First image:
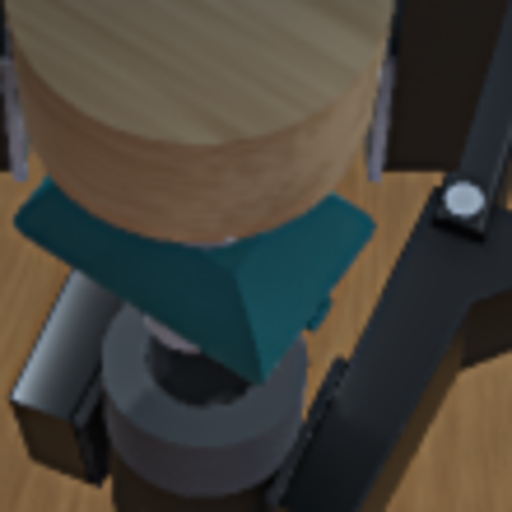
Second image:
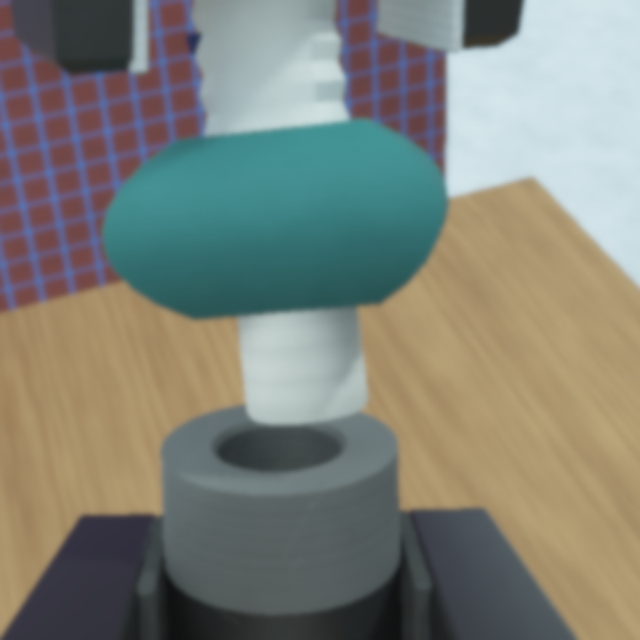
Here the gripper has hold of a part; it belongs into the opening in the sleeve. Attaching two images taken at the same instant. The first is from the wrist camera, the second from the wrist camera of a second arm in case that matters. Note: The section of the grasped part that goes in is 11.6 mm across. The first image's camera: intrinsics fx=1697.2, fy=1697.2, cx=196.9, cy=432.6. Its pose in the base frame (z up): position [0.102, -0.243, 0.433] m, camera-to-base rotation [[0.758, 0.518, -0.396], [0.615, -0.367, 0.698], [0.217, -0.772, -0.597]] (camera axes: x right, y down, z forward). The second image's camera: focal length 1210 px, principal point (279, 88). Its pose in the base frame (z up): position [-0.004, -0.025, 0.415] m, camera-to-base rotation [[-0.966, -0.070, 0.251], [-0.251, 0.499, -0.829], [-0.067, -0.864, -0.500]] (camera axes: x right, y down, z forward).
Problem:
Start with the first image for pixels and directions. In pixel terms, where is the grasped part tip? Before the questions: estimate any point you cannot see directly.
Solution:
(193, 306)
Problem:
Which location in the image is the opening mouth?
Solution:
(205, 357)
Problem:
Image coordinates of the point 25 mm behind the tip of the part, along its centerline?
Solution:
(195, 194)
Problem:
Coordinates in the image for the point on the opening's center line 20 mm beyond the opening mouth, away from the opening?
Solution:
(206, 249)
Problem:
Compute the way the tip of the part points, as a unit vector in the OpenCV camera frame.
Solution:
[-0.01, 0.36, 0.93]
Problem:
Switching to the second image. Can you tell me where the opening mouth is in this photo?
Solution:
(279, 443)
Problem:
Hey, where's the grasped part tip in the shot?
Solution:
(308, 409)
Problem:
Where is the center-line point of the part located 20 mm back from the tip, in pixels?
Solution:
(285, 200)
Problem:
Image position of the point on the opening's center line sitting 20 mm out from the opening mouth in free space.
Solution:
(272, 243)
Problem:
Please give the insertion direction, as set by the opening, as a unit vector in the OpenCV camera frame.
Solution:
[0.03, 0.99, 0.10]
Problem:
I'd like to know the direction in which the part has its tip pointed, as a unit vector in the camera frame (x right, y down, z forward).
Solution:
[0.11, 0.99, -0.05]
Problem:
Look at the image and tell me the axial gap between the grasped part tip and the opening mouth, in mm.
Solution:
4.4
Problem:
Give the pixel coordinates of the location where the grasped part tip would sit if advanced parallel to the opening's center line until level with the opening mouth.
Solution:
(309, 454)
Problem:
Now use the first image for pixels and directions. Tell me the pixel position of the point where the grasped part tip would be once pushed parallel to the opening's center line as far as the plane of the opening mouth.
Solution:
(193, 329)
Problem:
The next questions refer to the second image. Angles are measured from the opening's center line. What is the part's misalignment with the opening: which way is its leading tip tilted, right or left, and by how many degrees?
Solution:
Right, 4 degrees
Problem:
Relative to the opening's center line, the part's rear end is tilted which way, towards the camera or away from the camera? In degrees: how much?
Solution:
9° away
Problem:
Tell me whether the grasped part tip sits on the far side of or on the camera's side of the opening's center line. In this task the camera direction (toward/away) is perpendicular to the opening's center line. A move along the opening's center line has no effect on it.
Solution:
camera's side
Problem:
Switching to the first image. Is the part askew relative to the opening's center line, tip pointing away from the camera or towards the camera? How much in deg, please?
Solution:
10° away
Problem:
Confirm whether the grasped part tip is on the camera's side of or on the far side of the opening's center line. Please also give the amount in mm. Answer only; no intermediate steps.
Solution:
3.9 mm to the far side
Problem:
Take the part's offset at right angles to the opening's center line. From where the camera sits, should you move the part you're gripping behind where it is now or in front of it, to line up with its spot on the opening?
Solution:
In front
